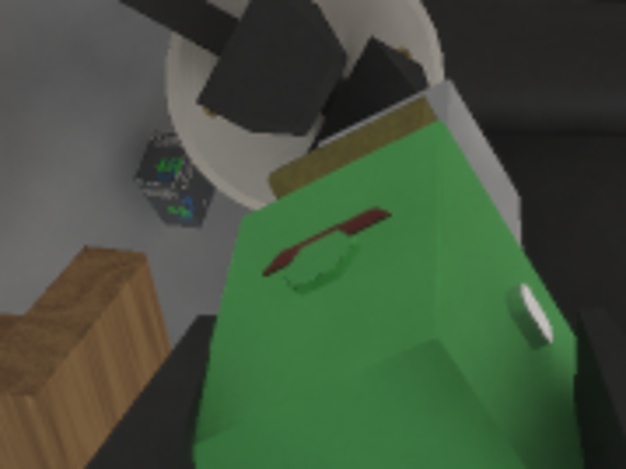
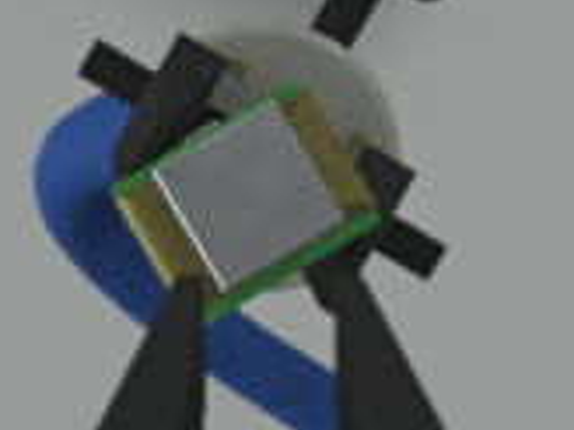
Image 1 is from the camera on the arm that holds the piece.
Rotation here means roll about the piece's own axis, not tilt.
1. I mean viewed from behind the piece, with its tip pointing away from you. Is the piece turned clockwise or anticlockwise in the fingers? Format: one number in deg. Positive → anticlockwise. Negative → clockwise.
29

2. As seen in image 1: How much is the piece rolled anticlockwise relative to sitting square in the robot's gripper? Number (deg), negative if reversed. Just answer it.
29

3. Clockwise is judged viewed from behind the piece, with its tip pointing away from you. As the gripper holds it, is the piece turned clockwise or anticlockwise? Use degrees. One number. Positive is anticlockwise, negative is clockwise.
29
